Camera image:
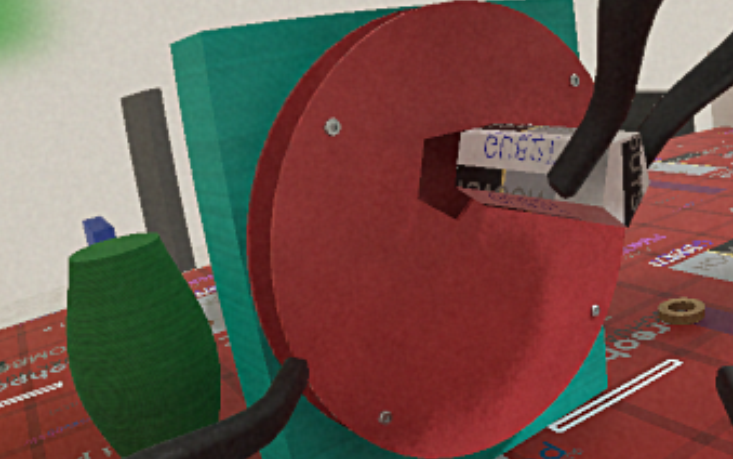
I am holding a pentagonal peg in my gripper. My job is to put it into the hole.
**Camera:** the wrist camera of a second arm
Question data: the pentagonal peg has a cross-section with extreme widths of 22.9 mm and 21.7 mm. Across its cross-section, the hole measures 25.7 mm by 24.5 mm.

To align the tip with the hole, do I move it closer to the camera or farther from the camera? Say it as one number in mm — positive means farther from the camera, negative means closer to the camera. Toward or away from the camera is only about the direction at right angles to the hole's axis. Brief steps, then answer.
Tip at (481, 163), hole at (452, 173)
Gap along the axis ≈ 7.1 mm
Pushed straight in, it lands at (464, 162)
Its miss has a component of 11.3 px farther from the camera
Scale that way ≈ 2.78 px/mm
Offset = 11.3 / 2.78 = 4.1 mm
So: -4.1
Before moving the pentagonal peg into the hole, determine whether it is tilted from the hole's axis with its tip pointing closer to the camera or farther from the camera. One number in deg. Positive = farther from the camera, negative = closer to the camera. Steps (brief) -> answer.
If it were straight, the pentagonal peg would be seen about 42° from end-on
It's seen about 50° from end-on
Its tail end leans 50 - 42 = 8° farther from the camera, so its tip points closer to the camera
So: -8
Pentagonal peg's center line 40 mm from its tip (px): (610, 177)
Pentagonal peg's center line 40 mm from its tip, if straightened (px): (598, 169)
